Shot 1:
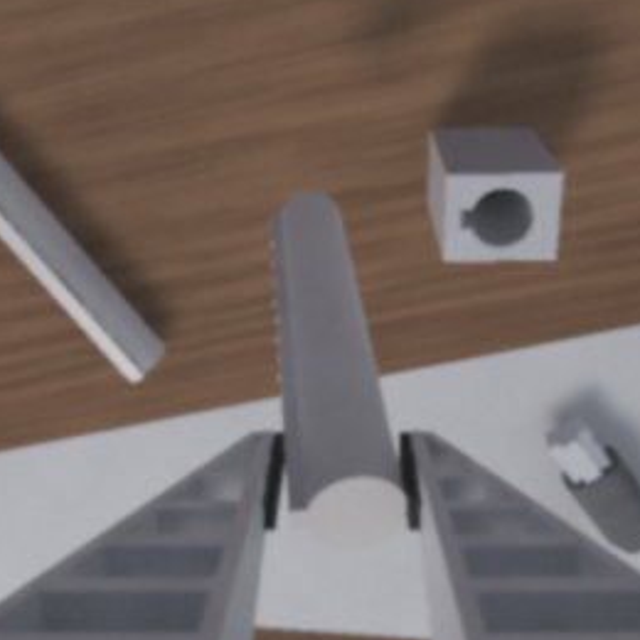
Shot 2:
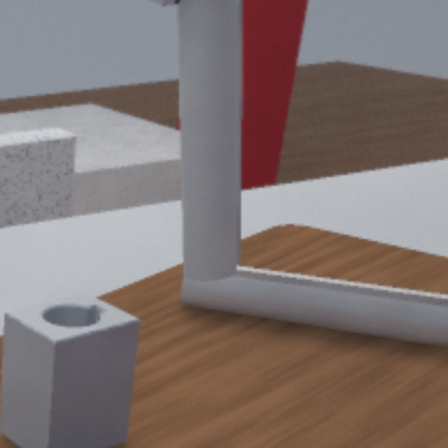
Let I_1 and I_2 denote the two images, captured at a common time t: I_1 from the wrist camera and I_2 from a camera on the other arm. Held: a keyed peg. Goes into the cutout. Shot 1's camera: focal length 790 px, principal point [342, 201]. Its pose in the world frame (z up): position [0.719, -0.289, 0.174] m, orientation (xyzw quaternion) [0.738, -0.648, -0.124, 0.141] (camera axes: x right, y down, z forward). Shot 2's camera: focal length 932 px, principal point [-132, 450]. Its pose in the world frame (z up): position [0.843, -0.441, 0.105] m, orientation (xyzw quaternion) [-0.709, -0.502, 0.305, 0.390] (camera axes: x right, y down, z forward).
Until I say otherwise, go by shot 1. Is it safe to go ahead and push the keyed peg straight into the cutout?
No. Swing the keyed peg's back end 5° left and 7° toward the camera, pivoting on its tip. Move the keyed peg 40.3 mm right and 9.8 mm away from the camera. Then push it straight in.
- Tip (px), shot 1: [310, 219]
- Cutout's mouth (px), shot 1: [502, 218]
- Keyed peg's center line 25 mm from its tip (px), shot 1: [320, 283]
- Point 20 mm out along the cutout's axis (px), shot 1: [522, 258]
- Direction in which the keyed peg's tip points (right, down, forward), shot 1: [-0.11, -0.45, 0.89]
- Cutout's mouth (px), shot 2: [71, 315]
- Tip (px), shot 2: [209, 272]
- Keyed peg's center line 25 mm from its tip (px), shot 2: [209, 173]
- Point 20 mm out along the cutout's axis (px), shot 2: [77, 234]
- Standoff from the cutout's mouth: 3.4 mm
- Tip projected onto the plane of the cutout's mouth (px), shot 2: [208, 284]
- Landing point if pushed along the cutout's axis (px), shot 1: [310, 212]

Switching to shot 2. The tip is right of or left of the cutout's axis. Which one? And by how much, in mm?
31.7 mm right

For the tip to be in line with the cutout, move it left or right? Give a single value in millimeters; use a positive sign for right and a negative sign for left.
-31.7

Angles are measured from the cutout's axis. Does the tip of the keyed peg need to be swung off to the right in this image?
No.

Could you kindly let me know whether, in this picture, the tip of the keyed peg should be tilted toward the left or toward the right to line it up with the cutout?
The tip should be tilted toward the left.
